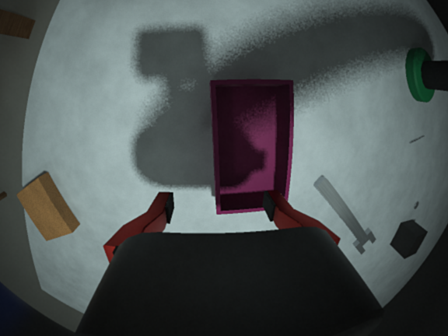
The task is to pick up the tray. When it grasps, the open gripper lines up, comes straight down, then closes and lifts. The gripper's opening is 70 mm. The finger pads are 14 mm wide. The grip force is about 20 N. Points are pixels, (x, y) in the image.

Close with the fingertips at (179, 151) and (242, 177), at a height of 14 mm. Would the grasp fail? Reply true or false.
false
